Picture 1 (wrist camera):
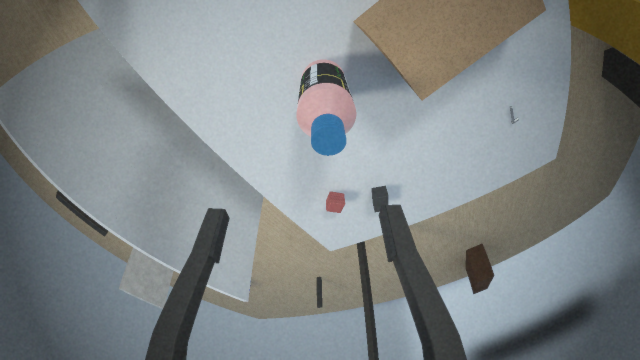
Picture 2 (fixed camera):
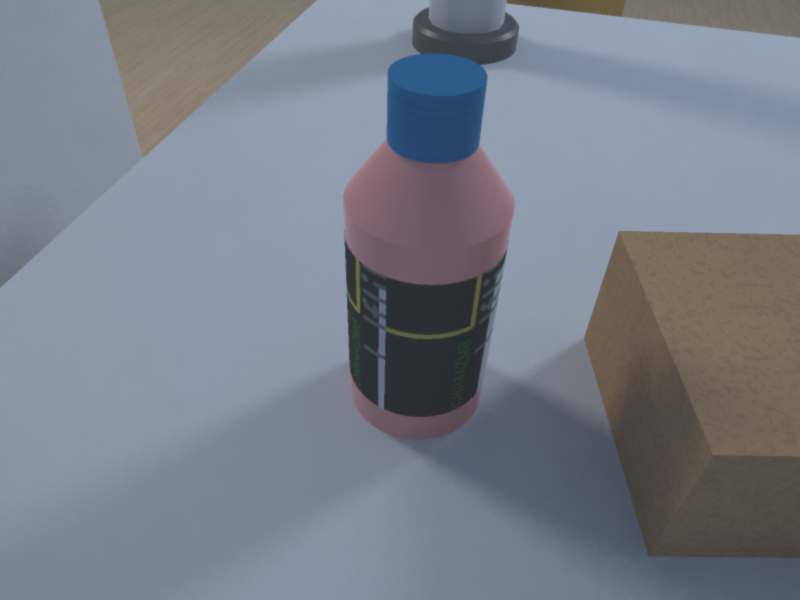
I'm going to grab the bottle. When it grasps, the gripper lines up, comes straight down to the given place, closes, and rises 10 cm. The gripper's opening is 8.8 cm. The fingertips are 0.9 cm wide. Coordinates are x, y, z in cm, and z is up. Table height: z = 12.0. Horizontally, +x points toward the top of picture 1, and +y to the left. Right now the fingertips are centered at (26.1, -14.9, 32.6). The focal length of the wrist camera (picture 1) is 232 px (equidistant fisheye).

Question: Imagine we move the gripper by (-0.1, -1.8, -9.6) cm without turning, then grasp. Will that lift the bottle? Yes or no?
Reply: Yes

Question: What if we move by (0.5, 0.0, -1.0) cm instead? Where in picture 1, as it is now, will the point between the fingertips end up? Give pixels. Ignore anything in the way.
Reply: (301, 194)

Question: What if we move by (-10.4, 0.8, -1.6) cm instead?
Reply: (301, 263)

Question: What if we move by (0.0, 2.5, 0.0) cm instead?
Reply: (257, 212)

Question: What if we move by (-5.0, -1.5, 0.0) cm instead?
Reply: (327, 252)
